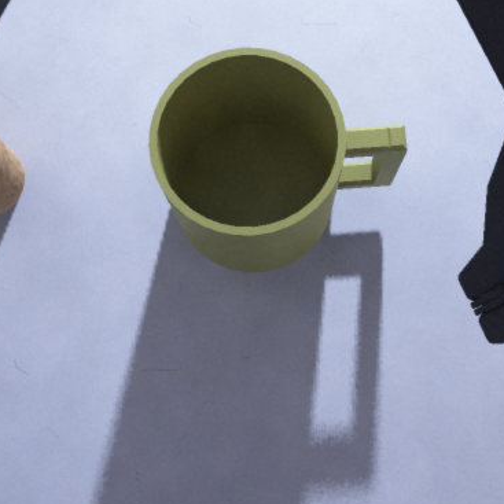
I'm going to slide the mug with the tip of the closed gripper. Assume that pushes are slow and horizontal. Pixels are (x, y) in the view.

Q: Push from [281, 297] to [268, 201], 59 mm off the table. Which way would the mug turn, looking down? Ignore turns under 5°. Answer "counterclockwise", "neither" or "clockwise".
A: neither
